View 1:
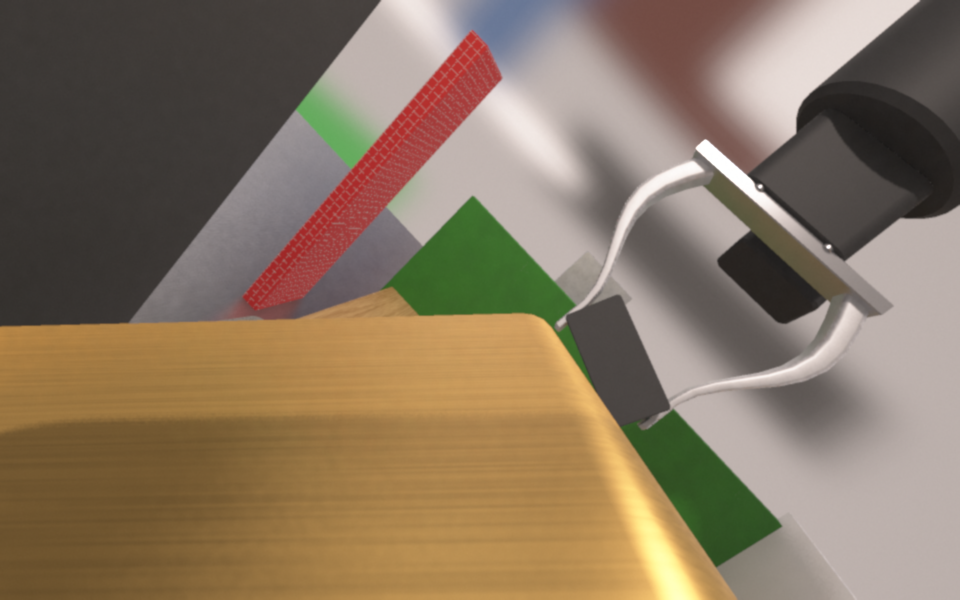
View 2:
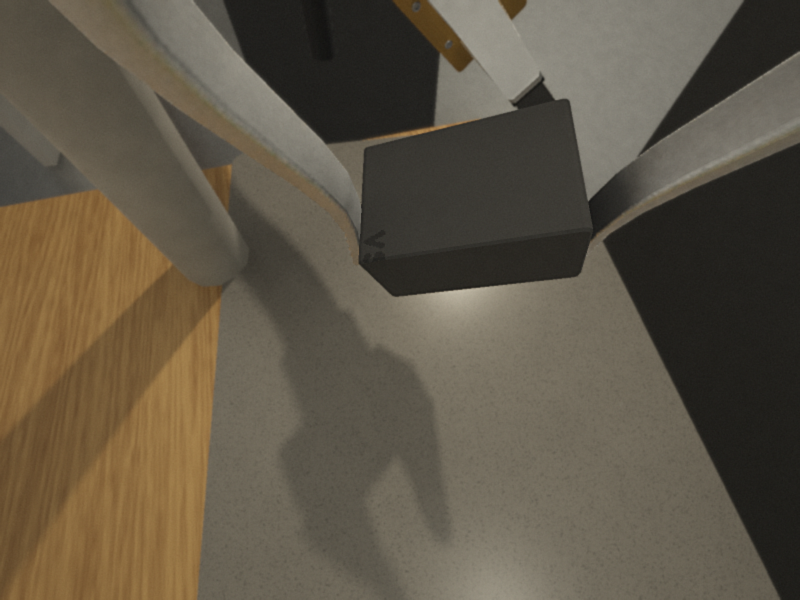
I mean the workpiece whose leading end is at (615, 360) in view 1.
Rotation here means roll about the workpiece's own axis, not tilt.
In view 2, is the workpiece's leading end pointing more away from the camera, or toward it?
Away
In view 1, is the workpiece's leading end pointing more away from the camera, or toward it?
Toward
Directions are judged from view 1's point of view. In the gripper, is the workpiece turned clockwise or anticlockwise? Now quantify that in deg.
Clockwise, 18.3°
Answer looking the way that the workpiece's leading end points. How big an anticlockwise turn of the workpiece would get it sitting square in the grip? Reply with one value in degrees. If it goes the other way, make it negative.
-18.3
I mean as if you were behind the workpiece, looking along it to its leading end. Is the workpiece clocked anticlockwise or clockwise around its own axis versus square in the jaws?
Anticlockwise
